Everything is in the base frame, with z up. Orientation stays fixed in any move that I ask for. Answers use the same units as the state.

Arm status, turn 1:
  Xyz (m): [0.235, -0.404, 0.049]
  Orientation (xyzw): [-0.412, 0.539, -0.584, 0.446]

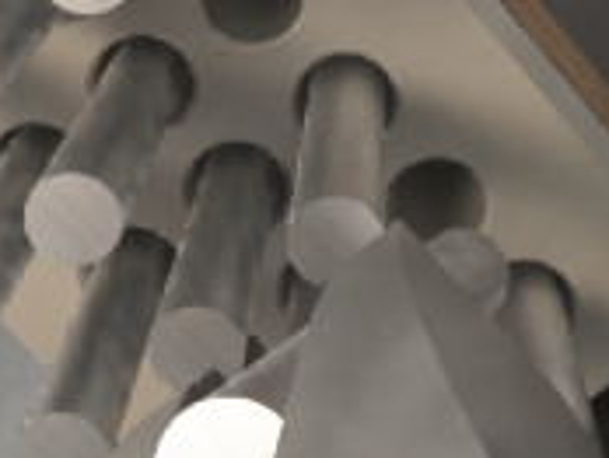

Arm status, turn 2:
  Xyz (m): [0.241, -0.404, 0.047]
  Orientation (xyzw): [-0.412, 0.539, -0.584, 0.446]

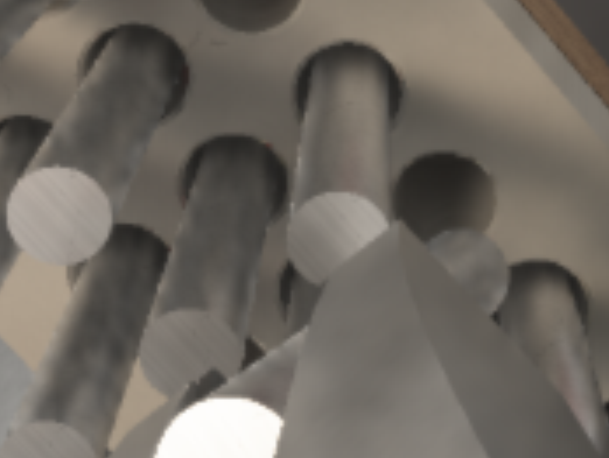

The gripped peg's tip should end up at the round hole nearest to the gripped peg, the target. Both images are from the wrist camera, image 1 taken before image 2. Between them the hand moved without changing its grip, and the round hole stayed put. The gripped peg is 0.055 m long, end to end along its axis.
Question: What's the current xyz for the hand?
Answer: [0.241, -0.404, 0.047]
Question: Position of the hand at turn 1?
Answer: [0.235, -0.404, 0.049]
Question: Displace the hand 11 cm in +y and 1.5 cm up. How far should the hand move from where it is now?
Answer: [0.000, 0.110, 0.015]
